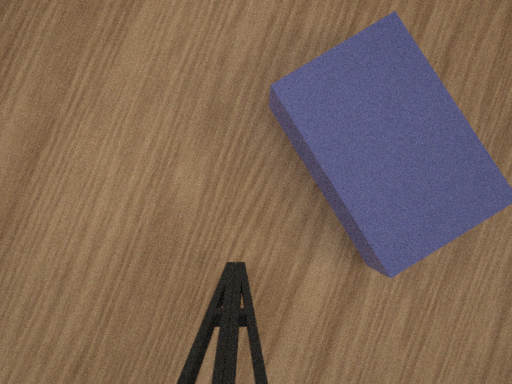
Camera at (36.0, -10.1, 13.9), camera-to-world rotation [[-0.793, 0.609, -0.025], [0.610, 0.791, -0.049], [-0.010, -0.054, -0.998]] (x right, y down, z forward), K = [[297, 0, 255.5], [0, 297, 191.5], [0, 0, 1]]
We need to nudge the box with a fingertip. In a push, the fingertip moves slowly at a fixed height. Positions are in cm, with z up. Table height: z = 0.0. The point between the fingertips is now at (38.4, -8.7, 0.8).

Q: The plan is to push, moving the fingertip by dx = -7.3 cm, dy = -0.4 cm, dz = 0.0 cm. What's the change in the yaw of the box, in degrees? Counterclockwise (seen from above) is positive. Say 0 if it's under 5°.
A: 0

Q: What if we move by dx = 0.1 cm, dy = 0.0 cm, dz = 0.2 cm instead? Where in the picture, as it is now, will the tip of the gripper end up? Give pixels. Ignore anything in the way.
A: (232, 270)

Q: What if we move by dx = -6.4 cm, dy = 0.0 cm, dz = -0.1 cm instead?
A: (350, 178)

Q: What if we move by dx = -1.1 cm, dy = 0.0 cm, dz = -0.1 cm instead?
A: (255, 251)
